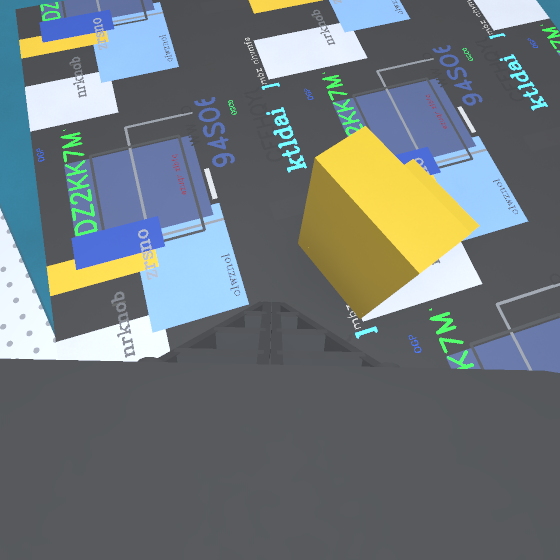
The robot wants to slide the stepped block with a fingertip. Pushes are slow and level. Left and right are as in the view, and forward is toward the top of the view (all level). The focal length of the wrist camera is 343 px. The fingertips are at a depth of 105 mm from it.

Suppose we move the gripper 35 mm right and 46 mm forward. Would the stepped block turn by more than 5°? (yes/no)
yes

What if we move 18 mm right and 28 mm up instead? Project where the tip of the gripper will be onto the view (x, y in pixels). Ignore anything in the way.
[349, 282]

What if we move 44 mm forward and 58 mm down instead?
[271, 249]

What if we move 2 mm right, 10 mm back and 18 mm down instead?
[277, 347]

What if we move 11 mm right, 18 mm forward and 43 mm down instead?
[296, 290]

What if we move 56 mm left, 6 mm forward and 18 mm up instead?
[53, 269]

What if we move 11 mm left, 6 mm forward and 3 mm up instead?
[233, 286]
